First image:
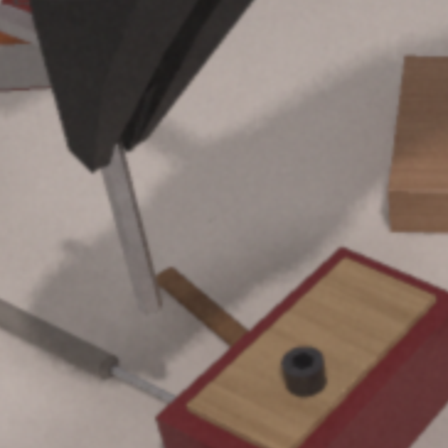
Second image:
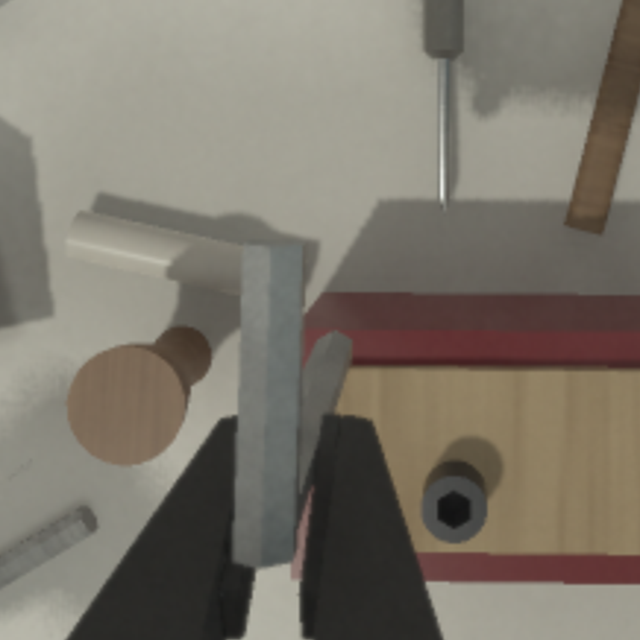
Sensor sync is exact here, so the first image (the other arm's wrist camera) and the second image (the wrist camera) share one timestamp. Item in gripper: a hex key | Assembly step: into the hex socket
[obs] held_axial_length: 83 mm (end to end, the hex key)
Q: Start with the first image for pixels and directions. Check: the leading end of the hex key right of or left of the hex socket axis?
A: Left
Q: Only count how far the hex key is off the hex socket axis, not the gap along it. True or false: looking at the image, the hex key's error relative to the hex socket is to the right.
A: False
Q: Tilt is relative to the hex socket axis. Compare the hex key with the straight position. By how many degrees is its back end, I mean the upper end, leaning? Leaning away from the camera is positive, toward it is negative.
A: +2.3°
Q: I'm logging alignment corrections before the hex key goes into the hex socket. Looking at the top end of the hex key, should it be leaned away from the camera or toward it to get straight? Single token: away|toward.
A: toward
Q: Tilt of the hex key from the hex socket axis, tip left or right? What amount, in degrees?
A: Left, 1.2 deg
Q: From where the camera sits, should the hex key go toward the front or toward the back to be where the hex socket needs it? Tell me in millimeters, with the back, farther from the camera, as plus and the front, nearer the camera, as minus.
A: -13 mm
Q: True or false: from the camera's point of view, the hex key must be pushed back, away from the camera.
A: False
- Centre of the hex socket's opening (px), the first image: (302, 361)
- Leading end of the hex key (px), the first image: (151, 308)
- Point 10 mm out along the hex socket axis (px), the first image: (298, 337)
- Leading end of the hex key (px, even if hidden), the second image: (334, 349)
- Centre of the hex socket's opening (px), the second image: (454, 509)
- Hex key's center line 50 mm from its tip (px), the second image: (301, 433)
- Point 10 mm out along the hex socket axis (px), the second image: (453, 530)
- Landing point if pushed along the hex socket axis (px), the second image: (348, 324)
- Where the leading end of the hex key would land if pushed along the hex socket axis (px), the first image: (165, 358)
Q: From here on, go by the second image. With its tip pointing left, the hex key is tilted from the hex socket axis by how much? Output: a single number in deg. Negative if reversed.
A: 2.1
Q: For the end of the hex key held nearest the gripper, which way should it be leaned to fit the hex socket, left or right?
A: left
